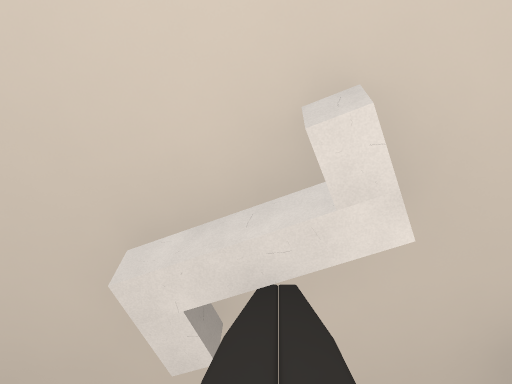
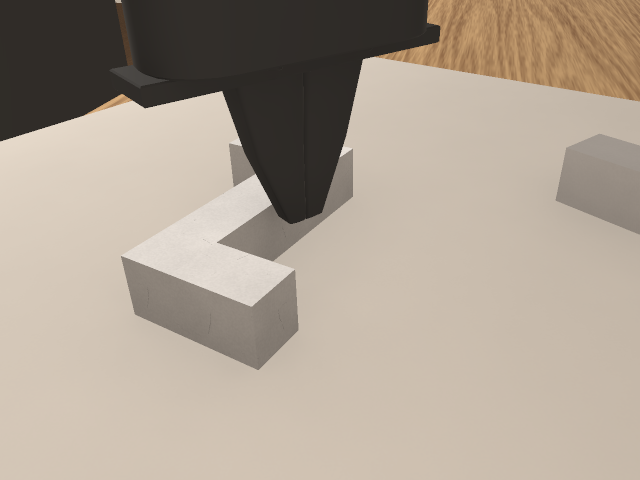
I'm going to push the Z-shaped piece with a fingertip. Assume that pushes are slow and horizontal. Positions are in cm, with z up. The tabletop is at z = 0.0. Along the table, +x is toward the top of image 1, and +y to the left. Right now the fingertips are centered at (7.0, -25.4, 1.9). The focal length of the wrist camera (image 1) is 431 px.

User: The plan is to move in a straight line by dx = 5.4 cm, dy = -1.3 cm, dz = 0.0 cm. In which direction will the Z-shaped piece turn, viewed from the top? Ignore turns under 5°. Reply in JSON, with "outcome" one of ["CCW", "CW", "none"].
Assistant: {"outcome": "CCW"}
